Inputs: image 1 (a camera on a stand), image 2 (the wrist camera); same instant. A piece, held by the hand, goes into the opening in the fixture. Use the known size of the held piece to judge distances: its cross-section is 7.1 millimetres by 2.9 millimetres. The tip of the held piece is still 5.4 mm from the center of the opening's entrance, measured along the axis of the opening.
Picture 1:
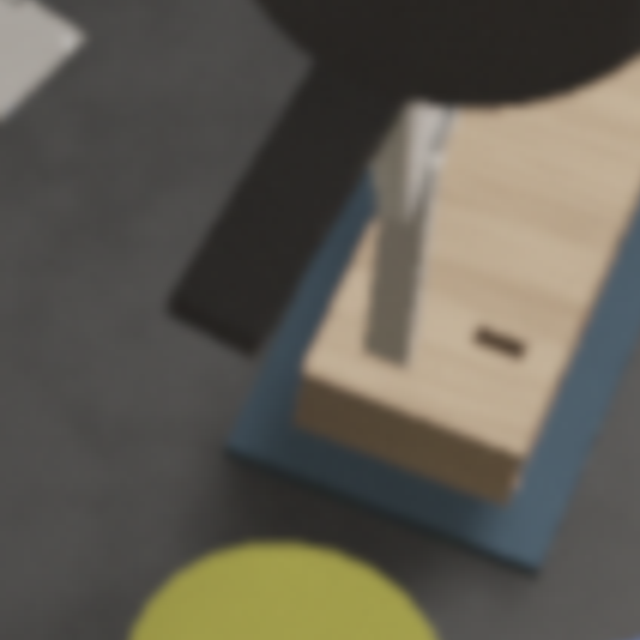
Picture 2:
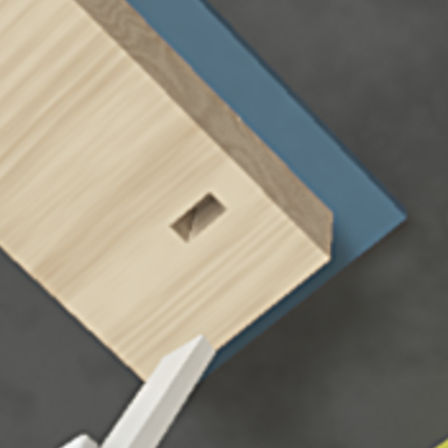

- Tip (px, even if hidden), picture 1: [388, 357]
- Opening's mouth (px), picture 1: [499, 342]
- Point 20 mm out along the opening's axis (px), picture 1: [520, 267]
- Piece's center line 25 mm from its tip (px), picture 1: [403, 236]
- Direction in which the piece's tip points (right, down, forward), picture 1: [0.07, 0.69, 0.72]
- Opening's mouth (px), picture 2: [198, 217]
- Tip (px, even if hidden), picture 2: [190, 352]
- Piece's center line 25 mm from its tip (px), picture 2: [132, 440]
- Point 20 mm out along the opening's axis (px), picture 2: [181, 284]
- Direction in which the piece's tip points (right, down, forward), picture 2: [0.26, -0.41, 0.88]
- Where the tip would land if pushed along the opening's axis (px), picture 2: [194, 334]
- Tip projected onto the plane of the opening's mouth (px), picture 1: [383, 377]

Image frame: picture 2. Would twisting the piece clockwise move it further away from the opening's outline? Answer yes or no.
Yes

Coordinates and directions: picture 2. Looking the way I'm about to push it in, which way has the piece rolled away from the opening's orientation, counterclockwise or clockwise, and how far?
Clockwise, 6°.

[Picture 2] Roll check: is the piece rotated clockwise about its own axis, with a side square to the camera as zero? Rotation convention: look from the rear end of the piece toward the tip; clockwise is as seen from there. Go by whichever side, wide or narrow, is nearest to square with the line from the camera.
Yes

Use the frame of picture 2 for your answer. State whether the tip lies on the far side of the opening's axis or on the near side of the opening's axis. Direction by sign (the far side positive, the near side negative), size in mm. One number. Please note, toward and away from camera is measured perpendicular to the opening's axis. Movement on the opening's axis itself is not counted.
+17.5
